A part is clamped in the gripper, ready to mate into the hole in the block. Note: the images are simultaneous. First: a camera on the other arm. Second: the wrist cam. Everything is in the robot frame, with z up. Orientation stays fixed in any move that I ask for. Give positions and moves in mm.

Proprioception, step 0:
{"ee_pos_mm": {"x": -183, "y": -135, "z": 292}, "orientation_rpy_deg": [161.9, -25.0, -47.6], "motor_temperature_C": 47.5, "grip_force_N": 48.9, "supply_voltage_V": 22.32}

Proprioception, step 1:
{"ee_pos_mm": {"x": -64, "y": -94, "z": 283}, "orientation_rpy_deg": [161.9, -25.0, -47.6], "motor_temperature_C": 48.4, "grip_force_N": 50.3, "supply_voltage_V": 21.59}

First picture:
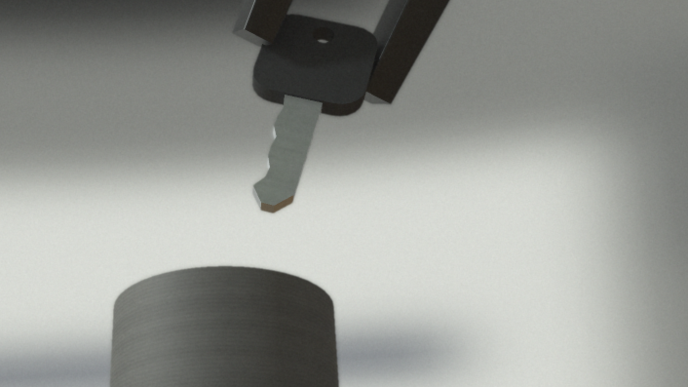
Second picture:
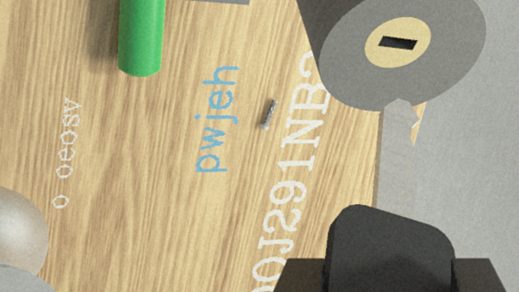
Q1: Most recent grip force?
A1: 50.3 N

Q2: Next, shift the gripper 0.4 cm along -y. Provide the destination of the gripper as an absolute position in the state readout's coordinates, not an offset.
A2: {"x": -64, "y": -98, "z": 283}
